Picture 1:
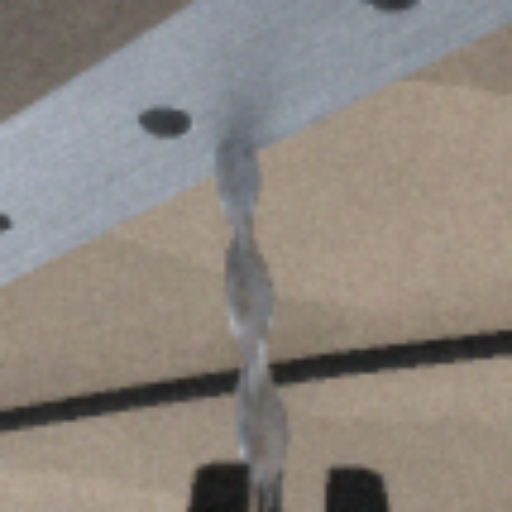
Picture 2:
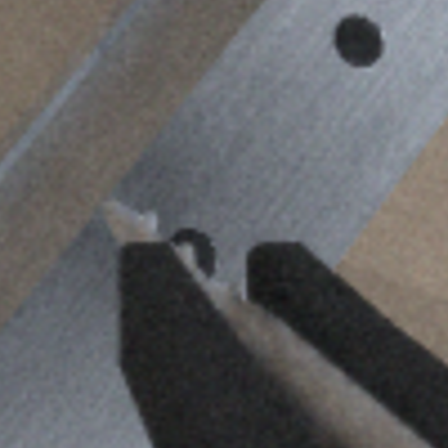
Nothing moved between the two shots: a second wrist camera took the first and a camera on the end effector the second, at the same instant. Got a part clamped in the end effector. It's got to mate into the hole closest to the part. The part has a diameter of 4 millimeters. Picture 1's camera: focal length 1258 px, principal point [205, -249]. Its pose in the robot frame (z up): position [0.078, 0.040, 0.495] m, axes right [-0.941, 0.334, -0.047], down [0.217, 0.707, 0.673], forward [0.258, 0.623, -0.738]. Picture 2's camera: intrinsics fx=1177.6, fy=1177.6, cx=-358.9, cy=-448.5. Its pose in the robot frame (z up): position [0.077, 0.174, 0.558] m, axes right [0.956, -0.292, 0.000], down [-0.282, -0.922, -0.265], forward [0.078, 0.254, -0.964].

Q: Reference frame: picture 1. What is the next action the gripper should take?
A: Tilt the part's rear end 7° to the left, pivoting on its leading end. Move the part 6 mm to the left and 3 mm nearer to the camera. Then guide it straight in.
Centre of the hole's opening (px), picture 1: [165, 123]
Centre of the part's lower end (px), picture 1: [235, 149]
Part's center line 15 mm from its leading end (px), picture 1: [252, 326]
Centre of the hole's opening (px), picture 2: [192, 257]
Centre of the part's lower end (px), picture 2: [124, 217]
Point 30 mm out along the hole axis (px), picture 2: [396, 399]
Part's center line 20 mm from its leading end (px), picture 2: [197, 285]
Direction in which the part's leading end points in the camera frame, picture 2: [0.12, 0.28, 0.95]
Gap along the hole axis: 0 mm
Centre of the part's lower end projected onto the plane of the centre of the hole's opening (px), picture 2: [123, 216]
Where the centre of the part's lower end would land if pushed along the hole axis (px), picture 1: [235, 145]
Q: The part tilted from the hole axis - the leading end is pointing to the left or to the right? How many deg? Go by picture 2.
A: 7° right
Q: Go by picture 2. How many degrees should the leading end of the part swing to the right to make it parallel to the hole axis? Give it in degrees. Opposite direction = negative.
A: -7
